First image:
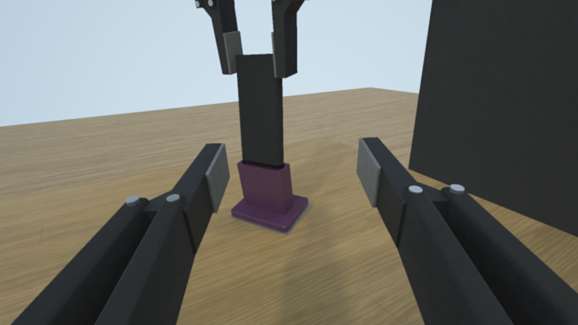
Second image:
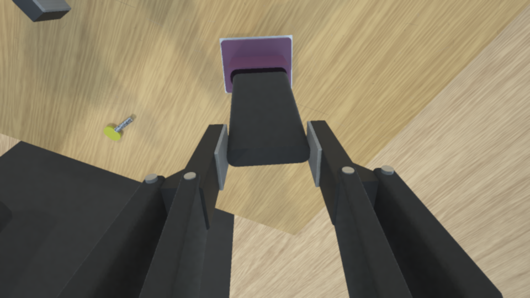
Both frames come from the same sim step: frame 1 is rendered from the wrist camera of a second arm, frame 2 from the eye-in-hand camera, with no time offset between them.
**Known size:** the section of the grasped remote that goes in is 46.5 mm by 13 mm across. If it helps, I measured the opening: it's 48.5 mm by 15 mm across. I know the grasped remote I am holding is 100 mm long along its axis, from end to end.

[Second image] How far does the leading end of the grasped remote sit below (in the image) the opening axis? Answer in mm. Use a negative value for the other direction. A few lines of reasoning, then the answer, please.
Tip at (260, 80), opening at (258, 77)
Gap along the axis ≈ 2.0 mm
Pushed straight in, it lands at (260, 79)
Its miss has a component of 2.4 px down in the image
Scale that way ≈ 1.17 px/mm
Offset = 2.4 / 1.17 = 2.1 mm
So: 2.1
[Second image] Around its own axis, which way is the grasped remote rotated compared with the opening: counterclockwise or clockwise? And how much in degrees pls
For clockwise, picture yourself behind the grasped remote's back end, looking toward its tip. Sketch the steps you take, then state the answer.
Across its tip, its midline runs from (233, 81) to (287, 78)
Matched to the opening, that would run from (233, 81) to (287, 78)
So it's rolled about 0°
So: 0°
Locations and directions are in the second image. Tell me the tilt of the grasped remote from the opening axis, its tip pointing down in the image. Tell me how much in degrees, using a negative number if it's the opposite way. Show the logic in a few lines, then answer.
Tip at (260, 80)
50 mm back along its center line: (263, 110)
If it were straight, that would be at (262, 97)
The difference has a component of 12.7 px down in the image
At about 1.38 px/mm, that's 12.7 / 1.38 = 9.2 mm
Its back end leans asin(9.2 / 50) = 11° that way, so its tip points up in the image
So: -11
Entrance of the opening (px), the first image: (262, 163)
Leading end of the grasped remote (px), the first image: (262, 160)
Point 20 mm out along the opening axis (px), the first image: (260, 145)
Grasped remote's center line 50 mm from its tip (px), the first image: (260, 110)
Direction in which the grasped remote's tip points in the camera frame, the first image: [0.01, 0.95, 0.32]
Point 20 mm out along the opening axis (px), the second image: (259, 83)
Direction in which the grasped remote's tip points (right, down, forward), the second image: [-0.06, -0.61, 0.79]
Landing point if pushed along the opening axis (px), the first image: (262, 162)
